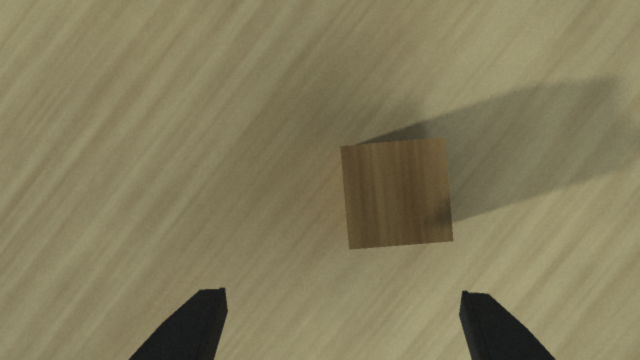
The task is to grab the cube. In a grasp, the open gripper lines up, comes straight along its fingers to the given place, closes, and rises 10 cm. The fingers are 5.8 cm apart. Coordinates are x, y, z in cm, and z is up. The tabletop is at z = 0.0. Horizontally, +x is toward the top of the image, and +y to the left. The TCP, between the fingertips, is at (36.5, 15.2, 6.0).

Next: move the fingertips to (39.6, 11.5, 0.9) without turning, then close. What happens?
A finger hits the cube on the way in.

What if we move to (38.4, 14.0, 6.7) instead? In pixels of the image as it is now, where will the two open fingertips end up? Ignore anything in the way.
(267, 228) and (517, 230)

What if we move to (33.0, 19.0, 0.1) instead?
(160, 350) and (317, 353)

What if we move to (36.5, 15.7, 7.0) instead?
(194, 309) and (445, 313)

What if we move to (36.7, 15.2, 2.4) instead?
(252, 262) and (434, 264)

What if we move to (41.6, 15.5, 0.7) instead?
(249, 115) and (417, 115)

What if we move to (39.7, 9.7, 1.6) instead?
(419, 169) and (600, 169)
